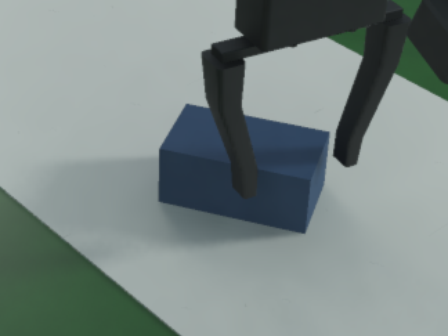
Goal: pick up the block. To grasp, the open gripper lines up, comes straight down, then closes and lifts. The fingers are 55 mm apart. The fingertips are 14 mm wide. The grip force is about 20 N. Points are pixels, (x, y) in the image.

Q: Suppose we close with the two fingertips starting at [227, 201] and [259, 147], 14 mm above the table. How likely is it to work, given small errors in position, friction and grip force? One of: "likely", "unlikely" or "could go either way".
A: likely
